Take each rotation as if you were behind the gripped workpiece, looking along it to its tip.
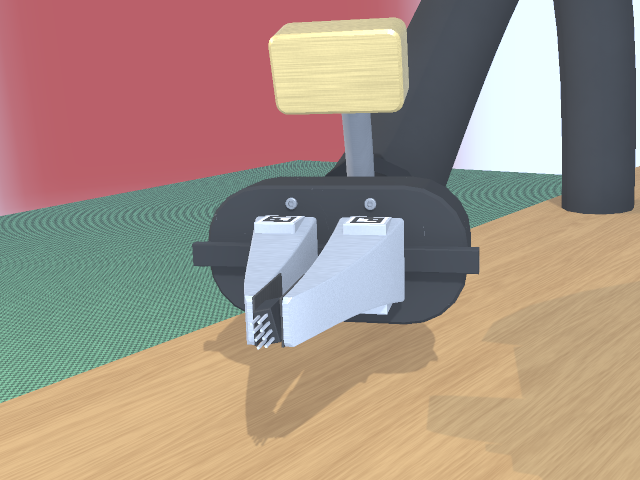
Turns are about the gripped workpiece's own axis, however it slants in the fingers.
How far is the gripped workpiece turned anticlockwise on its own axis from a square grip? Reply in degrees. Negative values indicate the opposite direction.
-13.7
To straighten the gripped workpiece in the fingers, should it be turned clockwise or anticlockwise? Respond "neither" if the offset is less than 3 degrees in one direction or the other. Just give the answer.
Anticlockwise
